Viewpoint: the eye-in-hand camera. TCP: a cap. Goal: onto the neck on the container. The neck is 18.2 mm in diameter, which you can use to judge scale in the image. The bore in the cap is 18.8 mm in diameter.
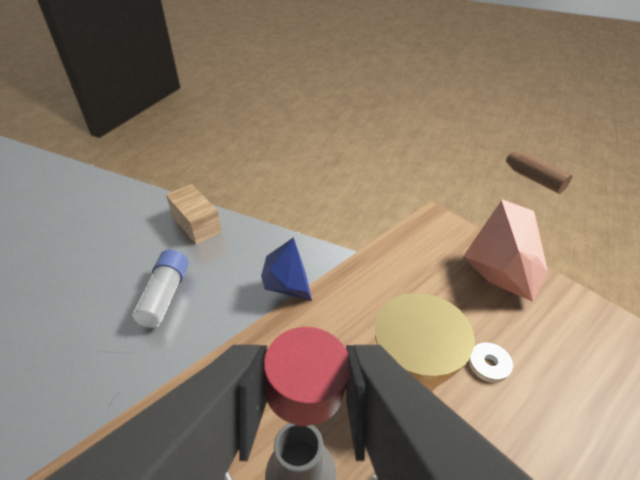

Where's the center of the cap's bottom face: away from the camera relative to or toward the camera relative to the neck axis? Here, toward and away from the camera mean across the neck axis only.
toward
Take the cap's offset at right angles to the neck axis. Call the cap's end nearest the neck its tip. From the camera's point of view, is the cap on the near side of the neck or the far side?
The near side.
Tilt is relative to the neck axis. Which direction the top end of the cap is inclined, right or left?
It is inclined to the right.
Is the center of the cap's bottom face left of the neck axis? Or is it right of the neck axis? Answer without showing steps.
right
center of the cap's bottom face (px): [304, 387]
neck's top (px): [298, 444]
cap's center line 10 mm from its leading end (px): [306, 369]
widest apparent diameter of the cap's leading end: 80 px
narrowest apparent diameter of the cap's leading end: 73 px
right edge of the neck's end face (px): [323, 442]
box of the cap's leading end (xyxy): [264, 352, 343, 426]
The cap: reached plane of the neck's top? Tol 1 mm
no
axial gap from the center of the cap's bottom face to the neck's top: 44.0 mm
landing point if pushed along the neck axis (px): [307, 447]
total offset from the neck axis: 3.4 mm
